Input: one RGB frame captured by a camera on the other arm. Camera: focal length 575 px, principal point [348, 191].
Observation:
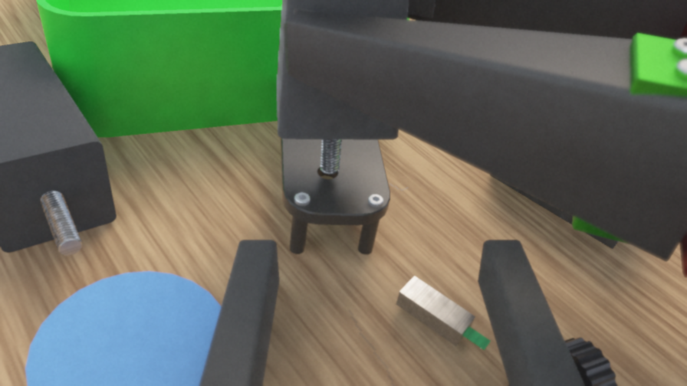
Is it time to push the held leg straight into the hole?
No. Swing the held leg's top 3° to the right and 4° toward the viewer, pivoting on its lower end. Shift the held leg 0.5 mm to the left and 2.0 mm away from the viewer. Then slide it straight in.

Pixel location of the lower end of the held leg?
[329, 168]

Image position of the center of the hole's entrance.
[327, 172]

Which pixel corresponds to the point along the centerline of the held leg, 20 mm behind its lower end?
[333, 111]

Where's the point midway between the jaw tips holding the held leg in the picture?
[324, 4]

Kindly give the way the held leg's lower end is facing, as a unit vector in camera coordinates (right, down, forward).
[-0.08, 0.79, 0.61]

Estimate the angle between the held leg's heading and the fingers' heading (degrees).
90

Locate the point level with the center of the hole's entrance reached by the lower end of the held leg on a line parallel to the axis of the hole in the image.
[328, 176]
